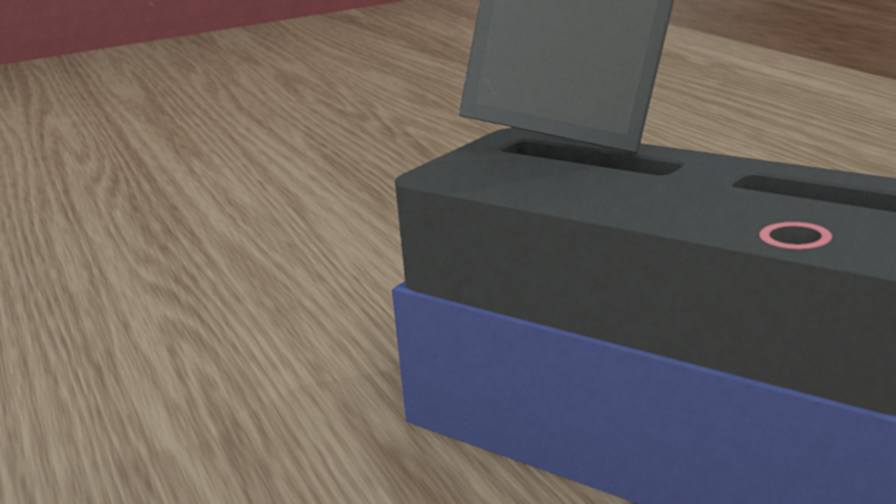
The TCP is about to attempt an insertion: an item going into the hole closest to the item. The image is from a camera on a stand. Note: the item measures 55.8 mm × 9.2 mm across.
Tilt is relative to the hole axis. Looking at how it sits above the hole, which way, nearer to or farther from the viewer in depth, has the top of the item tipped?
Away from the viewer

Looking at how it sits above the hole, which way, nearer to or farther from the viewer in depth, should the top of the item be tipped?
Toward the viewer

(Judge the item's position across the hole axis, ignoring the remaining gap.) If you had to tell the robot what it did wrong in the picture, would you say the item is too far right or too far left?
I'd say it's too far left.

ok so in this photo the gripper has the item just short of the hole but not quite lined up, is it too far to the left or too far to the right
too far to the left

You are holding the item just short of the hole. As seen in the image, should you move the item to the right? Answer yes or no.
Yes

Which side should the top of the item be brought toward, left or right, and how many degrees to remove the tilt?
Left, 14°
